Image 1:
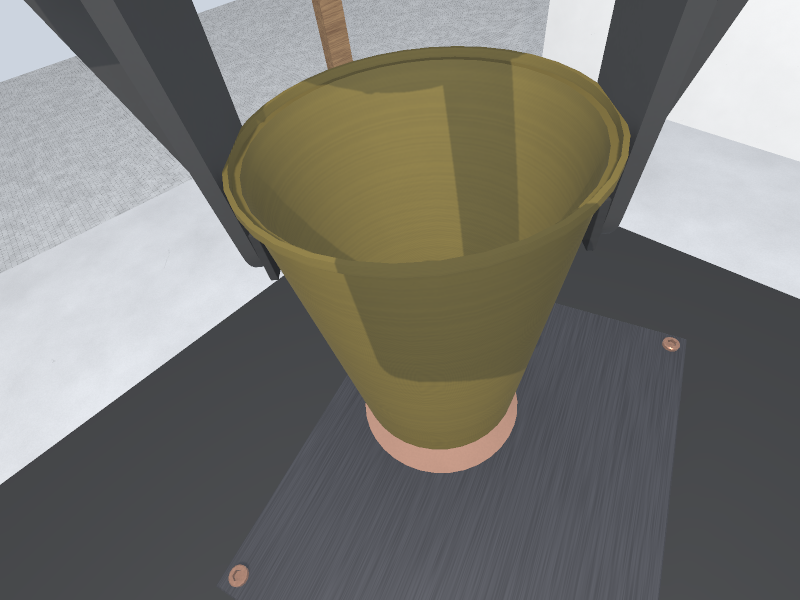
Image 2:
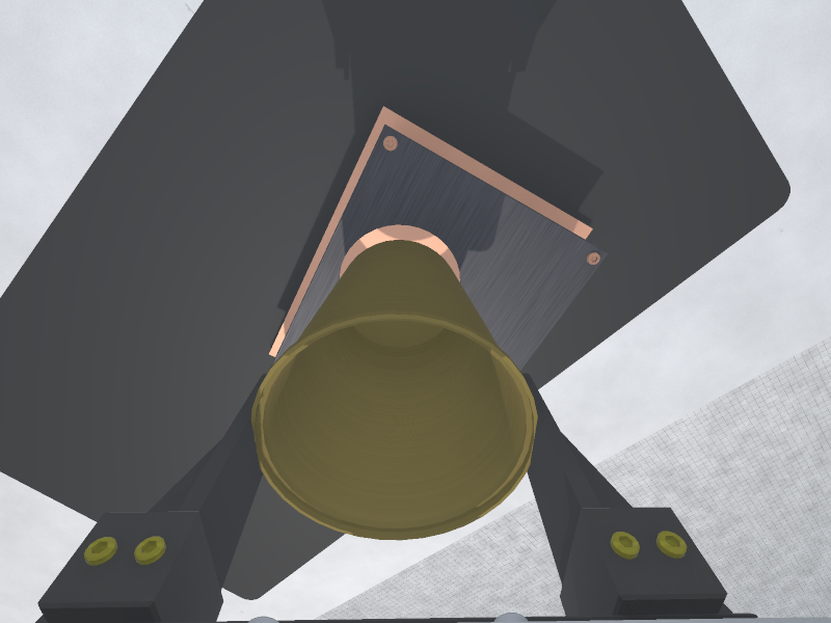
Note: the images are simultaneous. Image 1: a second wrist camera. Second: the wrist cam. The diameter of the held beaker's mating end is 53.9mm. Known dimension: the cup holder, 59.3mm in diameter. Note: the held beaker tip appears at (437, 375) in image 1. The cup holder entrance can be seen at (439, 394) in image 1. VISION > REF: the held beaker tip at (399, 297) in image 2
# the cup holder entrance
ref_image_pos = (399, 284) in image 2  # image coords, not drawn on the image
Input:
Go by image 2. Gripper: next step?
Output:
It's lined up and straight, so push it straight in.
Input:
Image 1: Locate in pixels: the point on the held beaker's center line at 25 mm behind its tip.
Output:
(434, 336)
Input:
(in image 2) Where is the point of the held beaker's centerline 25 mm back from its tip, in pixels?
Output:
(398, 321)
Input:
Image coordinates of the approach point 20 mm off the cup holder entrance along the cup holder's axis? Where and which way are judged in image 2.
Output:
(399, 301)
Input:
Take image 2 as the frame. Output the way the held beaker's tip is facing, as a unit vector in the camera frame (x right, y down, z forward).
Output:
[-0.02, -0.42, 0.91]
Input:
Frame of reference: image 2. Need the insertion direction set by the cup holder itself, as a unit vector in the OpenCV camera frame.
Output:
[-0.02, -0.42, 0.91]
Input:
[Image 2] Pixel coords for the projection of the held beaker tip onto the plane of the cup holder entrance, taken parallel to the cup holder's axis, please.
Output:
(399, 284)
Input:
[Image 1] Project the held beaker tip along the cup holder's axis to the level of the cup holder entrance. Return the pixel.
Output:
(439, 394)
